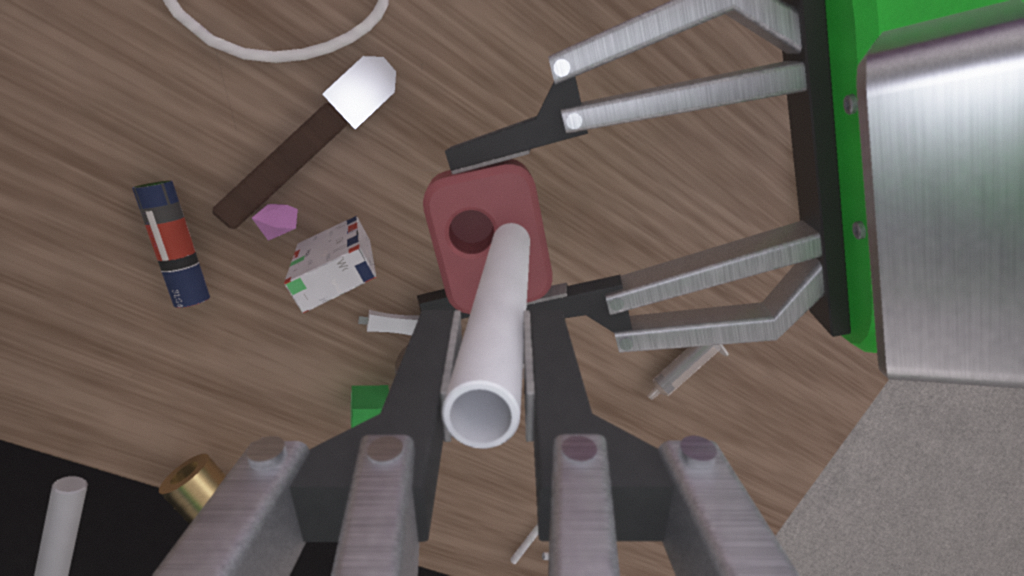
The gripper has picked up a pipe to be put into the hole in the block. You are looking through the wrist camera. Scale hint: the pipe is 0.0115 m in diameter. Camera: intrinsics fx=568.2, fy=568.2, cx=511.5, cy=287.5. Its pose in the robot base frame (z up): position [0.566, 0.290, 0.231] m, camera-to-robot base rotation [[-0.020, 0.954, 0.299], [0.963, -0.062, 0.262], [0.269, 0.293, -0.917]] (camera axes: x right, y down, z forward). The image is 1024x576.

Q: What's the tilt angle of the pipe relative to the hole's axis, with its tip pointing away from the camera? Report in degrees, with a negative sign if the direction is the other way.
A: 1.1
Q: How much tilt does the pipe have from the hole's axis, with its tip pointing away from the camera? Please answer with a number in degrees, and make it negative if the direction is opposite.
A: 1.1
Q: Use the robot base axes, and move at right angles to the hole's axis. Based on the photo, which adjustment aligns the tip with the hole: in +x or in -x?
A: -x
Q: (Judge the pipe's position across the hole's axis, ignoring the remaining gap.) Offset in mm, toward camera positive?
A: -2 mm
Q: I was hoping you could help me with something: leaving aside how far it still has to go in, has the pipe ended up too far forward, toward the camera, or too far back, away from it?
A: back
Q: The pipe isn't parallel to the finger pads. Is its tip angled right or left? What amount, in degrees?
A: 2.7° right
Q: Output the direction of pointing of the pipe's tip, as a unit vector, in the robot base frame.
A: [-0.04, 0.31, -0.95]
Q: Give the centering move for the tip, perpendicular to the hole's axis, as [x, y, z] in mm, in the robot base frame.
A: [-0.9, -12.0, -2.6]
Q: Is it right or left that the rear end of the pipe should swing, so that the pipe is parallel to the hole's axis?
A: Right
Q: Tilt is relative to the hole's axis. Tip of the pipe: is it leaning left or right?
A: Right.
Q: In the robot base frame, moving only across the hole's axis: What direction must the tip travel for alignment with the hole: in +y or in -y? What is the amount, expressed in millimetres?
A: 12 mm -y
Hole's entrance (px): [471, 233]
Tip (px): [511, 241]
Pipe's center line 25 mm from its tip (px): [507, 265]
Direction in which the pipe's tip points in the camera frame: [0.04, -0.34, 0.94]
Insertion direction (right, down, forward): [-0.06, -0.35, 0.94]
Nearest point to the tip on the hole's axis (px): [471, 238]
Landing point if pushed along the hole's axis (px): [510, 236]
